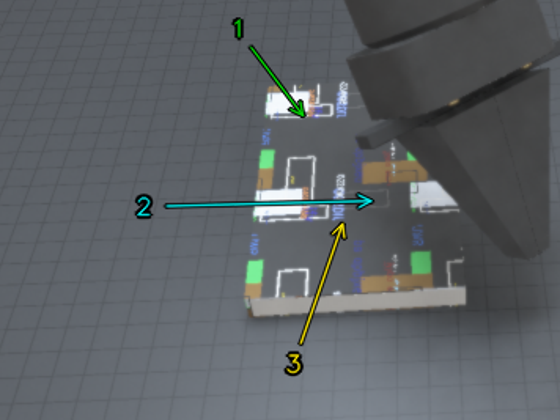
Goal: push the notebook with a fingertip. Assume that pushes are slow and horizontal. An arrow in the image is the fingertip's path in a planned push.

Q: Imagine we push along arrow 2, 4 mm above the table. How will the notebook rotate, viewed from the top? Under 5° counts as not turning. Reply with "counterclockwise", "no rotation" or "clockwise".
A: counterclockwise
